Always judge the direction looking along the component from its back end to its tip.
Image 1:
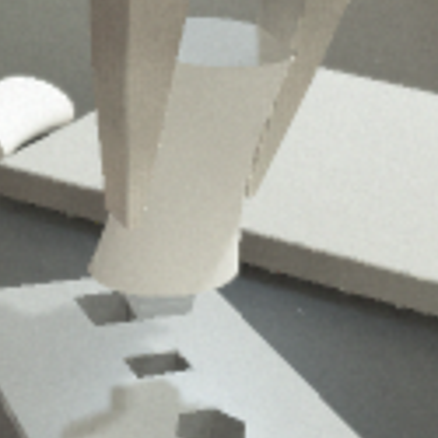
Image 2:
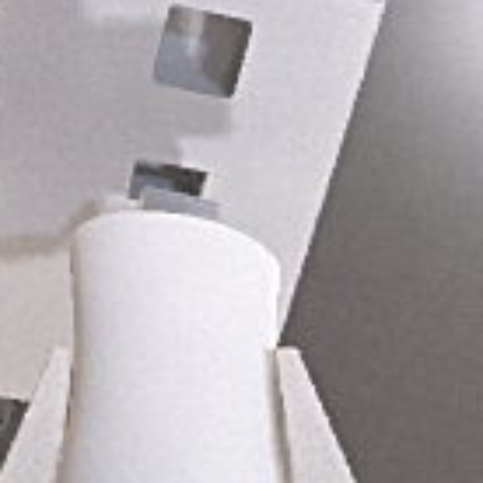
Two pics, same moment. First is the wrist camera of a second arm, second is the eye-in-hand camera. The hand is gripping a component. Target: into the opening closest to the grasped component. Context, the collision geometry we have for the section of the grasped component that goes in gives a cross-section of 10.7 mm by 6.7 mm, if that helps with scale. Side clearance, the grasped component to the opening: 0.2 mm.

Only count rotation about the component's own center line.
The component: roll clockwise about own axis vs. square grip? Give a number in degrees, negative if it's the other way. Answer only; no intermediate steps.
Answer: 15.1

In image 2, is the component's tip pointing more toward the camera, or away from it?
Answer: Away

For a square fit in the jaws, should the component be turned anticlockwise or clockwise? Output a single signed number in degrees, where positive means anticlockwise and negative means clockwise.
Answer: 15.1
